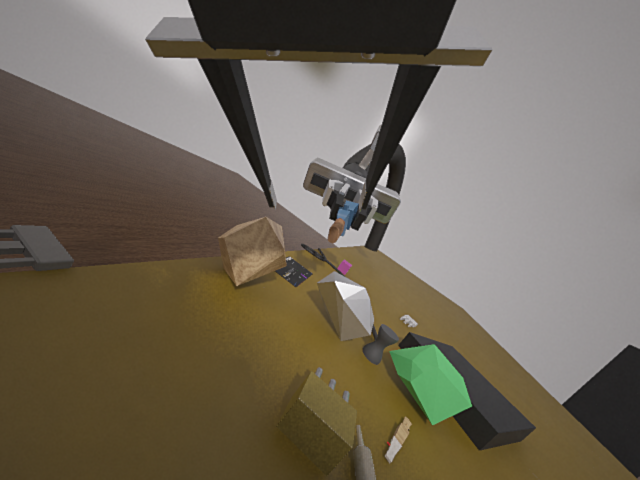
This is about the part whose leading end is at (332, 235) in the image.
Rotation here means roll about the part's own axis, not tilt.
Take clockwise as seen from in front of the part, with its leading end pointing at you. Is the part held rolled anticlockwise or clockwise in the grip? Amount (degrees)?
Anticlockwise, 13 degrees
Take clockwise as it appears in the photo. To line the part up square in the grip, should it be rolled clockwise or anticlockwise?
Clockwise
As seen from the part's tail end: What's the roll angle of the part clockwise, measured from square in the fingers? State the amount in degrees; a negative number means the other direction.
13
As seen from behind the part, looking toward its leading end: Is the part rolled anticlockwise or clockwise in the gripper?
Clockwise
